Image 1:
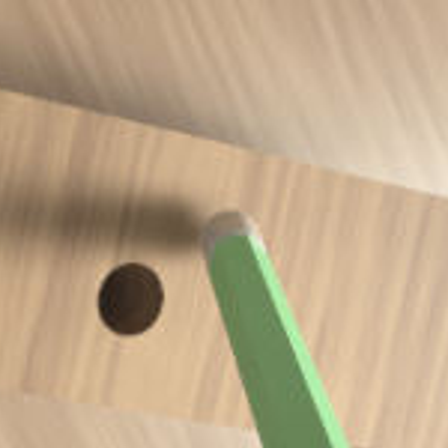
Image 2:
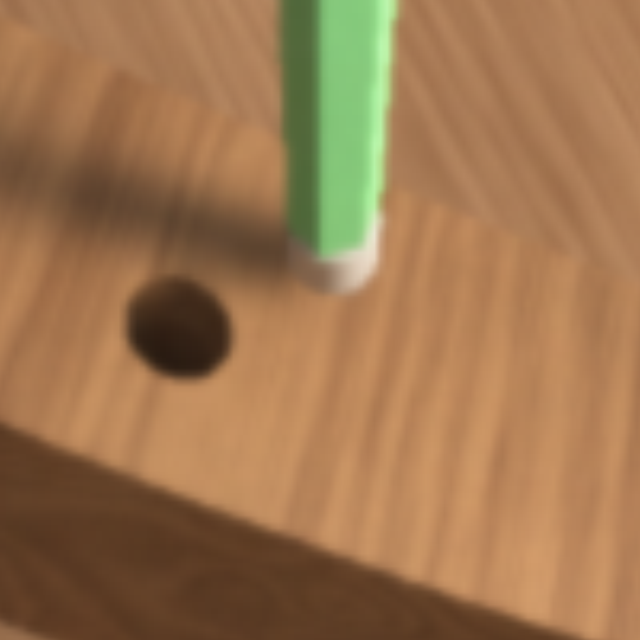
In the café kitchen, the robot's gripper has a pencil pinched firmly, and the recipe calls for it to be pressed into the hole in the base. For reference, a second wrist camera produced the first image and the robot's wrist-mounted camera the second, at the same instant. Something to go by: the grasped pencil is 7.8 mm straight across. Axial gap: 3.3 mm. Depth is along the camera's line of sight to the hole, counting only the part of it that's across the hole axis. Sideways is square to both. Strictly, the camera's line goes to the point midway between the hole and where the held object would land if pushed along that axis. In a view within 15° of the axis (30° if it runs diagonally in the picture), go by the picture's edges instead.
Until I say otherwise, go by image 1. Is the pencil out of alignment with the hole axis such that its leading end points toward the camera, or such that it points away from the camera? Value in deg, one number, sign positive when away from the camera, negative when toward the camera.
18

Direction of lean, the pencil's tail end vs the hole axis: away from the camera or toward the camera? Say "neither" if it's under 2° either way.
Toward

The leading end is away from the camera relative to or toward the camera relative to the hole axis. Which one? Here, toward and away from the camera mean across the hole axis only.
Away

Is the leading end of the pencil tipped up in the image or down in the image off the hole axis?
Up

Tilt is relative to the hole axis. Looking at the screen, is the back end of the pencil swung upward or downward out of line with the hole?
downward

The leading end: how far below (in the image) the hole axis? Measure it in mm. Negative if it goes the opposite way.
-11.0

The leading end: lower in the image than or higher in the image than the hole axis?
Higher
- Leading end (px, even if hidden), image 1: [227, 237]
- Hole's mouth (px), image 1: [130, 299]
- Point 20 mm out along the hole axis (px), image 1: [198, 321]
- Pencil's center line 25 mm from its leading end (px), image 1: [249, 296]
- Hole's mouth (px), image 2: [178, 327]
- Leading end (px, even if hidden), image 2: [331, 255]
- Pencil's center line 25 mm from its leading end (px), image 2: [333, 160]
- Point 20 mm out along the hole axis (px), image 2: [261, 228]
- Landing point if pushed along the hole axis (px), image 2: [317, 271]
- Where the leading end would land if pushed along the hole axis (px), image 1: [216, 234]

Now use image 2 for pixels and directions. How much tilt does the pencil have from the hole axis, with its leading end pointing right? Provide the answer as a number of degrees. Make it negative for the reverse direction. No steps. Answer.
12

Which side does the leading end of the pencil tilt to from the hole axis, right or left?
Right
